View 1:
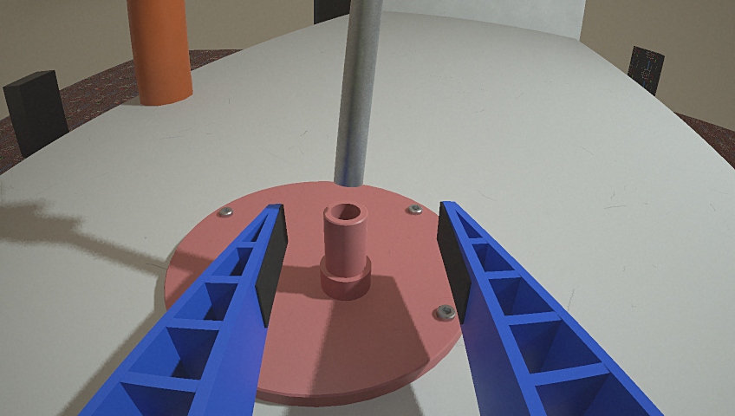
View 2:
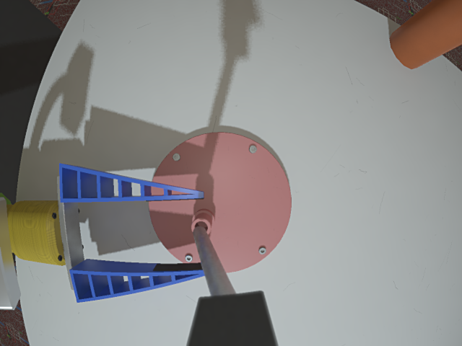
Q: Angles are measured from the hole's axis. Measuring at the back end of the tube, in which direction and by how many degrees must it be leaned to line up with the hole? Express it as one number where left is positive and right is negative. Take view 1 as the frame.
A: +4.6°
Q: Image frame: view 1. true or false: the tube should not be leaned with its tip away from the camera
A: false
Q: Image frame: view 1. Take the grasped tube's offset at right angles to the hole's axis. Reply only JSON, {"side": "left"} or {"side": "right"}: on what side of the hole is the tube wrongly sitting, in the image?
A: {"side": "right"}
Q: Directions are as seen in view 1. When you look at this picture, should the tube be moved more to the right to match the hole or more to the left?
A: left
